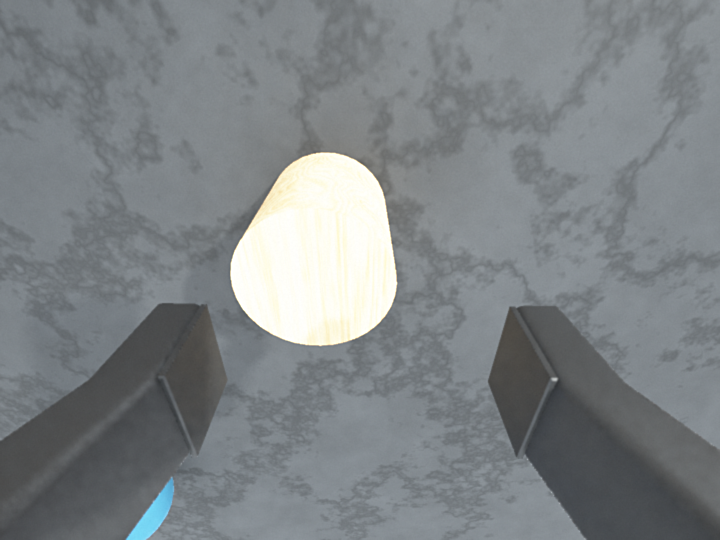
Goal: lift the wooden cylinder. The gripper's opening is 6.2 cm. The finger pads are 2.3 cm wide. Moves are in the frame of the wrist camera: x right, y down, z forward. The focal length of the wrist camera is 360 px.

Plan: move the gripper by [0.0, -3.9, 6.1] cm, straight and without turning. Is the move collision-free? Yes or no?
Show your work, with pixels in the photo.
Path of the gripper's tip: [358, 345] to [358, 214]
Height above the table: 12.1 cm to 4.9 cm
After 5.2 cm, a finger hits the wooden cylinder at [262, 220].
Answer: No

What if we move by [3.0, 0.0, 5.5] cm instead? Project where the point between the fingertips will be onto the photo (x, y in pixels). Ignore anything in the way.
[439, 314]

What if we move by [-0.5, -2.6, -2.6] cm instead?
[323, 207]

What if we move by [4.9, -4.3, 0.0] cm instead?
[578, 152]

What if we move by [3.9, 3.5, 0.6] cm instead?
[520, 485]
